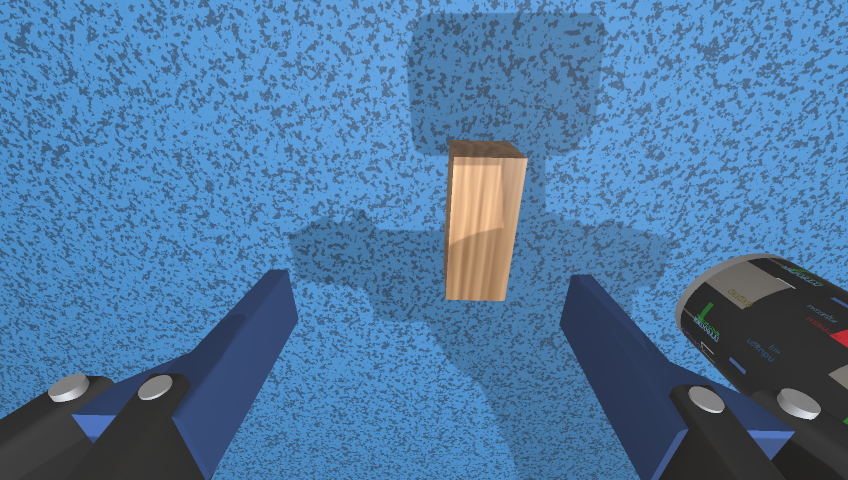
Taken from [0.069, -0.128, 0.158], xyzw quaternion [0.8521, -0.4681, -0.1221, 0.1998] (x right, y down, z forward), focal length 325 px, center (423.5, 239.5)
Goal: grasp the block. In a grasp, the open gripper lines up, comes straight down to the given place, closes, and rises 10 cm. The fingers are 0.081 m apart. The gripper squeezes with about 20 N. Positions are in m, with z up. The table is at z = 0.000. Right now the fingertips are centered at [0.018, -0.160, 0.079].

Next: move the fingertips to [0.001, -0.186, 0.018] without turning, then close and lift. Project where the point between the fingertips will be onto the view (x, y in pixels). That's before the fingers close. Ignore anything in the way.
[454, 268]

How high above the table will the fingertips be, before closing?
0.018 m

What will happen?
It's held firmly, and lifts cleanly.

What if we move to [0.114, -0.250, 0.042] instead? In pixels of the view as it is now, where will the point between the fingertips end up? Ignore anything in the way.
[798, 161]

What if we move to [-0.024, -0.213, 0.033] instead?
[472, 344]

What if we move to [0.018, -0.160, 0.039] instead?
[429, 237]

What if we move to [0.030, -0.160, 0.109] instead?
[459, 346]

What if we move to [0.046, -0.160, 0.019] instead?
[463, 169]

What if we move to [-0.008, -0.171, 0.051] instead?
[419, 310]

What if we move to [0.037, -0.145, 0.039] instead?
[423, 180]

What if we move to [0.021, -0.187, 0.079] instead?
[506, 329]
